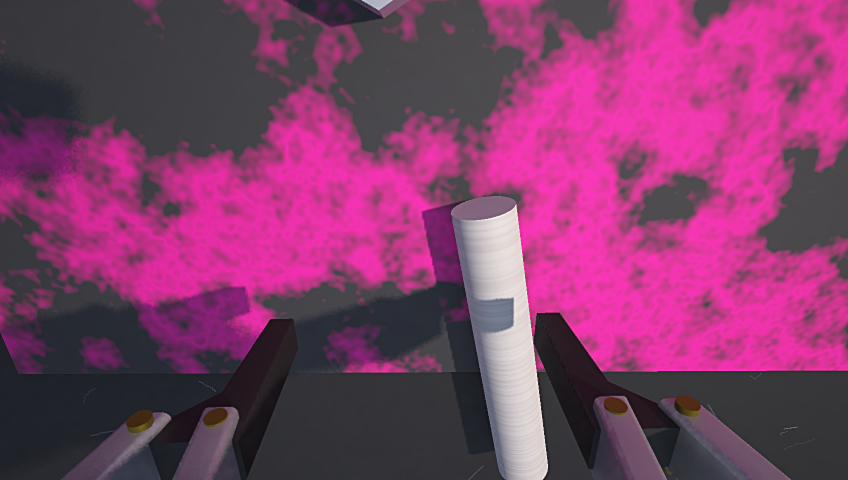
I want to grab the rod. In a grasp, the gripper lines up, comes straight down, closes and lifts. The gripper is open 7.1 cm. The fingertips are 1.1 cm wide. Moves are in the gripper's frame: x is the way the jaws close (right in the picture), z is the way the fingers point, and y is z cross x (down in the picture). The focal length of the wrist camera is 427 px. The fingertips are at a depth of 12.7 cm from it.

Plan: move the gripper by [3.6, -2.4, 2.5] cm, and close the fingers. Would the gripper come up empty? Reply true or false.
false
